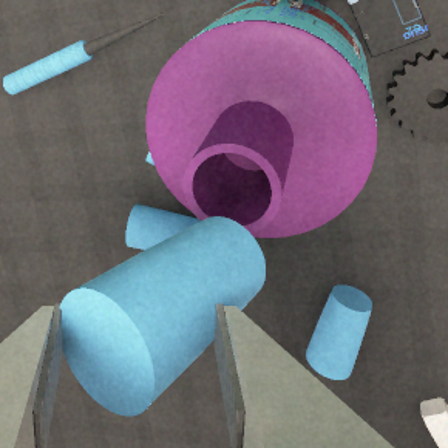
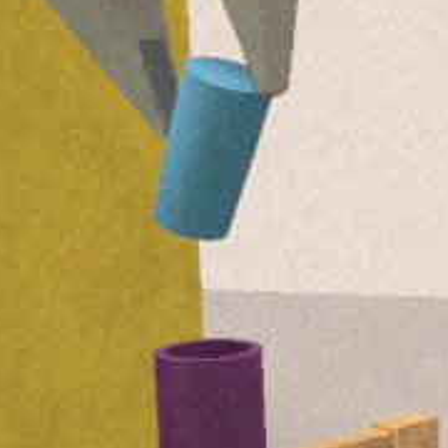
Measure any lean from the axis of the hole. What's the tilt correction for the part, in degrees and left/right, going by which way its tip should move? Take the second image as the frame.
16° right

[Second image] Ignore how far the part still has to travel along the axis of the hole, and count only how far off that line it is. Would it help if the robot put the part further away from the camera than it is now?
No

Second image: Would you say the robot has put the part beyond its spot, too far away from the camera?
Yes

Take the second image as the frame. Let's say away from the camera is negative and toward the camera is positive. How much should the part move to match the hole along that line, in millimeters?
+3.8 mm

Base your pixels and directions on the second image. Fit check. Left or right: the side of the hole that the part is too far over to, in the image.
Left

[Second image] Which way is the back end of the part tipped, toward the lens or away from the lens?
Toward the lens

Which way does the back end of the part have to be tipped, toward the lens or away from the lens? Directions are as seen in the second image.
Away from the lens
